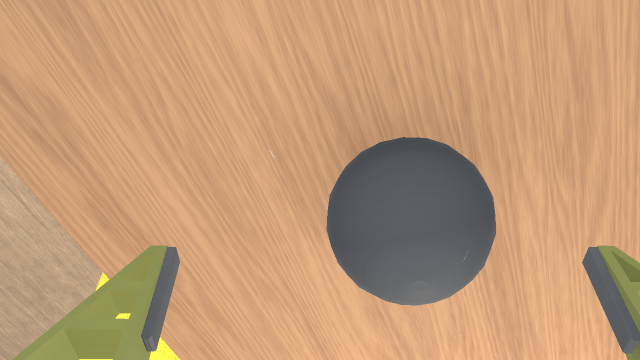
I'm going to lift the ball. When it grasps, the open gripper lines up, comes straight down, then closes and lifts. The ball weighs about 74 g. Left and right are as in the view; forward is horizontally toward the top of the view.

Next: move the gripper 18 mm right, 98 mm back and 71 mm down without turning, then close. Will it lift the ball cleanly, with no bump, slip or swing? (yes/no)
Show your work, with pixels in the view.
Open fingertips: [297, 285] and [496, 285]
Their height above the table: 33 mm
Way in: clear.
Between the pads: nothing. They close 3 mm to the side of it.
Answer: no
